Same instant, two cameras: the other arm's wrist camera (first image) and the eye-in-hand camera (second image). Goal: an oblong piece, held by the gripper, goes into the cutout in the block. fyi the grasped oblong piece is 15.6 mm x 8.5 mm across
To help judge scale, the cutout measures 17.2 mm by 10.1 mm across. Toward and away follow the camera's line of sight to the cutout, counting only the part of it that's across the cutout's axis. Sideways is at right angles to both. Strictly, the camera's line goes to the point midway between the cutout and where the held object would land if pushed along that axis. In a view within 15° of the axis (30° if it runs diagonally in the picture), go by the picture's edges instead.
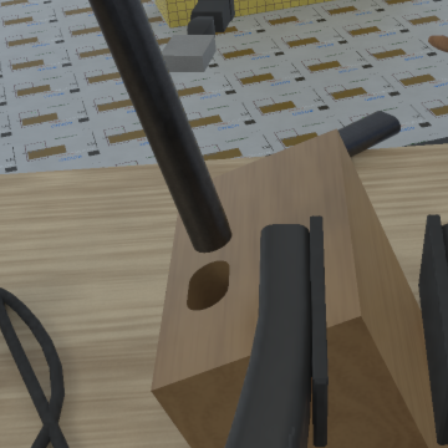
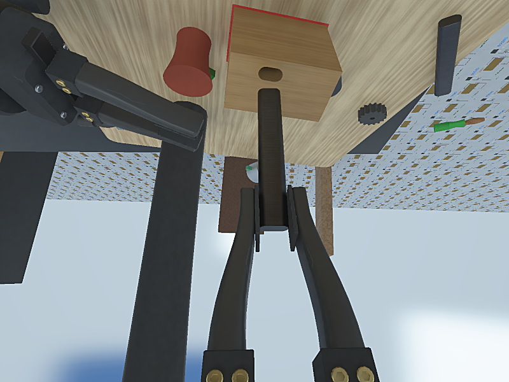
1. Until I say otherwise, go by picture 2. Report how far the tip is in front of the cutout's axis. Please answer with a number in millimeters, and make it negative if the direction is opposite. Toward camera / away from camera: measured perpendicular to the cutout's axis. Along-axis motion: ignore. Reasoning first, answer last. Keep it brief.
Picture 2: tip at [268, 92], cutout at [270, 74]
Picture 1: tip at [210, 233], cutout at [208, 284]
Let g be the gap along the axis, d the offset away from picture 2's camera, and s the offset to the right in picture 2
s ≈ -2.0 mm
In picture 2 it looks 11.5 mm out along the axis: 0.52 g + 0.85 d + 0.01 s = 11.5
In picture 1 it looks 9.0 mm out along the axis: 0.86 g - 0.03 d + 0.51 s = 9.0
Solving: g = 11.9 mm, d = 6.3 mm
=> -6.3
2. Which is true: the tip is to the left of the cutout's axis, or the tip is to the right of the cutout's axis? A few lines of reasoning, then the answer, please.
Tip at [268, 92], cutout at [270, 74]
Gap along the axis ≈ 11.9 mm
Pushed straight in, it lands at [268, 82]
Its miss has a component of 2.8 px to the left
Scale that way ≈ 1.43 px/mm
Offset = 2.8 / 1.43 = 2.0 mm
=> Left
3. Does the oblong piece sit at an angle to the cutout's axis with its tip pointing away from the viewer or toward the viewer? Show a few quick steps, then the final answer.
Tip at [268, 92]
50 mm back along its center line: [271, 151]
If it were straight, that would be at [272, 144]
The difference has a component of 7.3 px away from the viewer
At about 1.2 px/mm, that's 7.3 / 1.2 = 6.1 mm
Its tail end leans asin(6.1 / 50) = 7° that way, so its tip points toward the viewer
=> Toward
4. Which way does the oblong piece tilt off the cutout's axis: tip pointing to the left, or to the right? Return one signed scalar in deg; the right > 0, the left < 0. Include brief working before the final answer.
Tip at [268, 92]
50 mm back along its center line: [271, 151]
If it were straight, that would be at [272, 144]
The difference has a component of 1.8 px to the left
At about 1.69 px/mm, that's 1.8 / 1.69 = 1.1 mm
Its tail end leans asin(1.1 / 50) = 1° that way, so its tip points to the right
=> 1
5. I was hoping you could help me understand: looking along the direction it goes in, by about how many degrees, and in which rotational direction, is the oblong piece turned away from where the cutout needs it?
11° counterclockwise
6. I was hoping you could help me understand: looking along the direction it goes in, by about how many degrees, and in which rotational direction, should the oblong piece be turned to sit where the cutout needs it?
11° clockwise
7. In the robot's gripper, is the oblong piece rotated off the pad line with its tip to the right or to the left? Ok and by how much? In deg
Right, 1°
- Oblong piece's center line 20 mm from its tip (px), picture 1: [178, 153]
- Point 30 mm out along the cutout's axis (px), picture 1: [142, 176]
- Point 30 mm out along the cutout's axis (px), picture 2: [272, 101]
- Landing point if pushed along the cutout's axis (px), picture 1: [235, 275]
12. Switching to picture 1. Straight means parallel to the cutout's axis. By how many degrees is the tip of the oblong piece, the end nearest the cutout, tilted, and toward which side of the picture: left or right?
7° to the left
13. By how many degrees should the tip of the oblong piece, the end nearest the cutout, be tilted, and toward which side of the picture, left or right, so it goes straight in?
7° to the right
